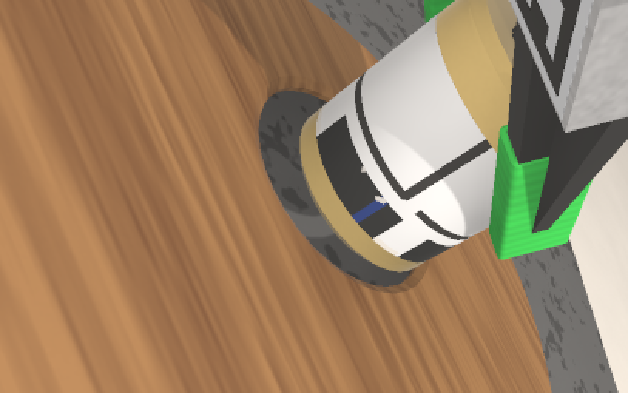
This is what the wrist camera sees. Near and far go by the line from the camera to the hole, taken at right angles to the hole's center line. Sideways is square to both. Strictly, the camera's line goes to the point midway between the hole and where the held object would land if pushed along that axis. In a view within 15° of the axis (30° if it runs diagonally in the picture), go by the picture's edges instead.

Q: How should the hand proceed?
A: It's lined up and straight, so slide it straight in.

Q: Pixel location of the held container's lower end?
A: (362, 194)

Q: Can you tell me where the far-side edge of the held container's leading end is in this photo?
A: (391, 173)

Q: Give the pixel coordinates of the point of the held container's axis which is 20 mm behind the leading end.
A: (437, 144)

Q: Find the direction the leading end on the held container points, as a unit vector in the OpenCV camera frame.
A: [-0.76, 0.42, 0.49]

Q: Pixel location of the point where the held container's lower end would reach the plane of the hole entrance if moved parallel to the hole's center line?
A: (361, 195)

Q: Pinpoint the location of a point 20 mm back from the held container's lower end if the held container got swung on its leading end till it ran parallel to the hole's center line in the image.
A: (437, 144)

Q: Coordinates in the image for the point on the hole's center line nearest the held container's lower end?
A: (354, 181)
